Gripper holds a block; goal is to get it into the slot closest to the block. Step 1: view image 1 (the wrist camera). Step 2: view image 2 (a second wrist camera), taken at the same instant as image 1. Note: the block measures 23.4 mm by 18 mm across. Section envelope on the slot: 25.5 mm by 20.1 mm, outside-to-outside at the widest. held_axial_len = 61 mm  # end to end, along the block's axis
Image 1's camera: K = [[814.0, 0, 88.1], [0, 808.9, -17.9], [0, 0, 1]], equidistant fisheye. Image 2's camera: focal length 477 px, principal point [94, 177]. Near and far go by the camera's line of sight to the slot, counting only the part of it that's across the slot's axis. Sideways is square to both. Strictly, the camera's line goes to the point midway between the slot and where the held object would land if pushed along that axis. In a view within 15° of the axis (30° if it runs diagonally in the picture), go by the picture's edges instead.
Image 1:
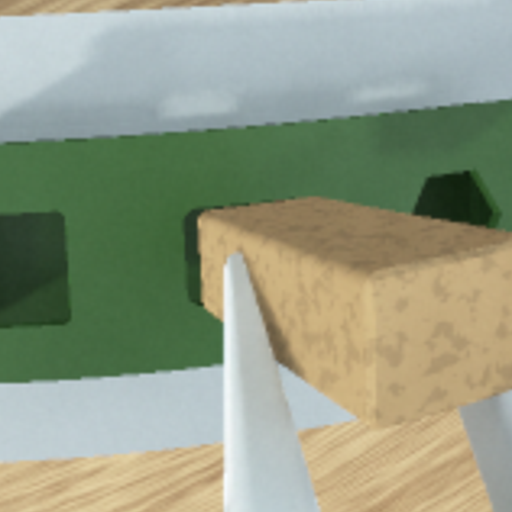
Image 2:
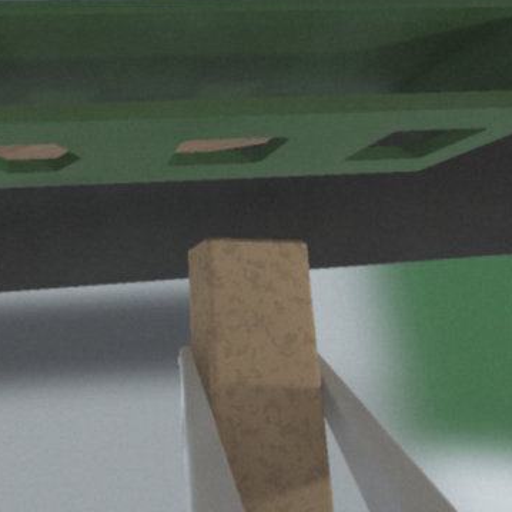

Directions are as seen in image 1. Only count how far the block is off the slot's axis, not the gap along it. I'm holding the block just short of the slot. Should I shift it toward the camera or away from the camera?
I should shift it away from the camera.
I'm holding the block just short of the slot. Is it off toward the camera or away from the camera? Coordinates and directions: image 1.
It's off toward the camera.
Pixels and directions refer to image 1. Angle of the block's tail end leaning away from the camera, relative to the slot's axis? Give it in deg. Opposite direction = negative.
5
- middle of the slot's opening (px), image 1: [247, 252]
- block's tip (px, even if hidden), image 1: [263, 253]
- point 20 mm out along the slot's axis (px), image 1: [276, 267]
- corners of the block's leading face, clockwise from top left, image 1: [200, 215], [318, 199], [322, 287], [206, 306]
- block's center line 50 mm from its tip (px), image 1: [412, 313]
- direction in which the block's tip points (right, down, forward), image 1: [-0.15, 0.16, 0.97]
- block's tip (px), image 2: [243, 245]
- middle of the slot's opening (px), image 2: [224, 152]
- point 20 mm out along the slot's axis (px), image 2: [235, 234]
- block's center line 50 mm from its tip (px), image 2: [259, 483]
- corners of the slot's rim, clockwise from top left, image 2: [182, 140], [293, 136], [259, 162], [165, 166]
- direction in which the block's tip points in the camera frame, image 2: [0.03, -0.96, 0.29]
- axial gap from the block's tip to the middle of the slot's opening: 22.3 mm
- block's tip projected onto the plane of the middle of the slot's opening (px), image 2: [231, 156]
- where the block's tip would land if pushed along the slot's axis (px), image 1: [233, 237]
